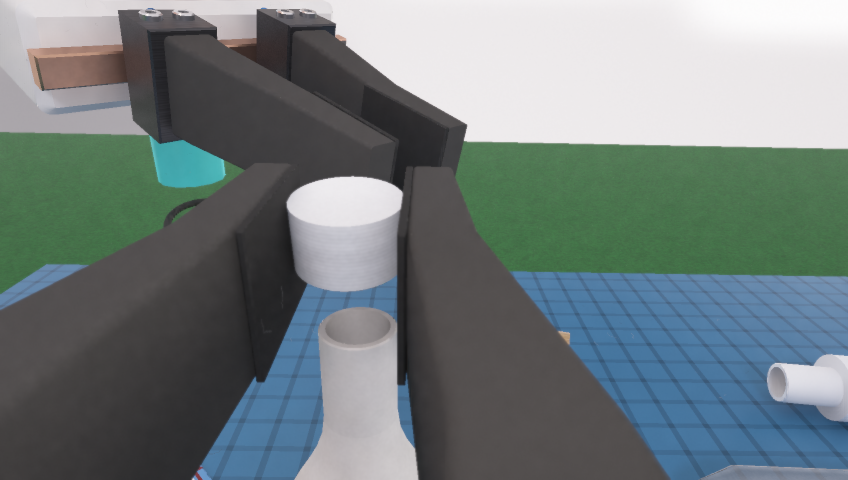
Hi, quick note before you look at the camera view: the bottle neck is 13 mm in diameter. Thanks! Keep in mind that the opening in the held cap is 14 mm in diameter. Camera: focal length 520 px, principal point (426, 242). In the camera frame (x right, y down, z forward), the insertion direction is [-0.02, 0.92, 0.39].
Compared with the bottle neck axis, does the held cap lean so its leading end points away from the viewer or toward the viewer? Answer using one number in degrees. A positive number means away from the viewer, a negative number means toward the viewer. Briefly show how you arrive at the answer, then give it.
If it were straight, the held cap would be seen about 65° from end-on
It's seen about 58° from end-on
Its top leans 65 - 58 = 7° toward the viewer, so its leading end points away from the viewer
=> 7
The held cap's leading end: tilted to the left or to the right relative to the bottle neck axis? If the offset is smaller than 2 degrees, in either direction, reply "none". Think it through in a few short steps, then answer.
Leading end at (350, 261)
10 mm back along its center line: (346, 205)
If it were straight, that would be at (348, 202)
The difference has a component of 1.3 px to the left
At about 6.61 px/mm, that's 1.3 / 6.61 = 0.2 mm
Its top leans asin(0.2 / 10) = 1° that way, so its leading end points to the right
=> none
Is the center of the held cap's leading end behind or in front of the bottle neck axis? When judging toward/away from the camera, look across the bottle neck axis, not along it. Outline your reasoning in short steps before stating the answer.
Leading end at (350, 261), bottle neck at (358, 326)
Gap along the axis ≈ 10.2 mm
Pushed straight on, it lands at (352, 316)
Its miss has a component of 10.4 px away from the viewer
Scale that way ≈ 3.17 px/mm
Offset = 10.4 / 3.17 = 3.3 mm
=> Behind
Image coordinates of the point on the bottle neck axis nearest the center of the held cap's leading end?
(356, 270)
